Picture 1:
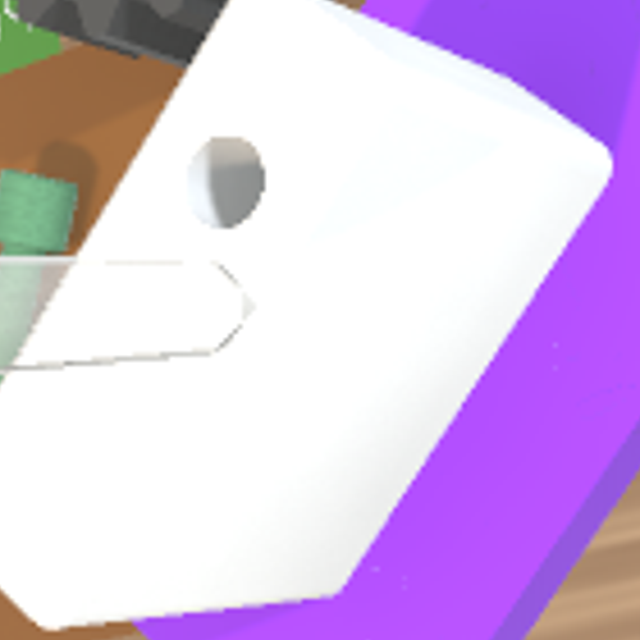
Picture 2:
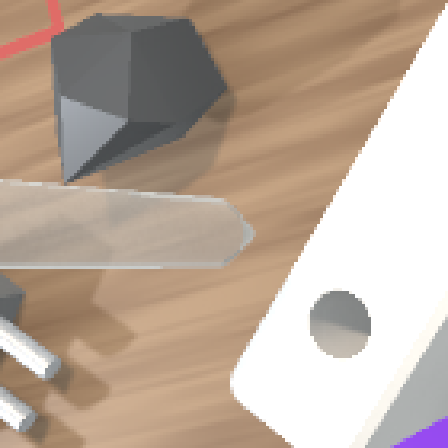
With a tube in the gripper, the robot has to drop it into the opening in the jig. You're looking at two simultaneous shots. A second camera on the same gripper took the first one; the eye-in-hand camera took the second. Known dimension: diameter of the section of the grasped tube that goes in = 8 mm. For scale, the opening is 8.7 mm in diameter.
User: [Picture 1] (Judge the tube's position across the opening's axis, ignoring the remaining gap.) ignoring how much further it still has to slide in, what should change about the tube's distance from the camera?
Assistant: make it farther
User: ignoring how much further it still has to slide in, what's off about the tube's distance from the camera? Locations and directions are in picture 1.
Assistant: it's too close
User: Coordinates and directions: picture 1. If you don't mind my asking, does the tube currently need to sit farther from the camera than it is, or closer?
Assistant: farther
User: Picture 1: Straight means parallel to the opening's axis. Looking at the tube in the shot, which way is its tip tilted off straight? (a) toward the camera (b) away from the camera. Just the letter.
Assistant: b
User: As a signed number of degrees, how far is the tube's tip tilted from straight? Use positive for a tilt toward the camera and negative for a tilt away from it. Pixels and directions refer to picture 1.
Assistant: -3°
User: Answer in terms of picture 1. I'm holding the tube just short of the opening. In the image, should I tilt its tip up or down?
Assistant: Down
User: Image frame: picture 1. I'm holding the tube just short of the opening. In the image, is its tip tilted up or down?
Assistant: Up
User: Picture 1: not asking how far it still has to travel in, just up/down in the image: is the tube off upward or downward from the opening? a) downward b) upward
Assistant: a
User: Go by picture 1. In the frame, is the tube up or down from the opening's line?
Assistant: It's down from the line in the frame.
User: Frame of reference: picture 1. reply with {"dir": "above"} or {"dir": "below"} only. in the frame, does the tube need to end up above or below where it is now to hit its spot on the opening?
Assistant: {"dir": "above"}
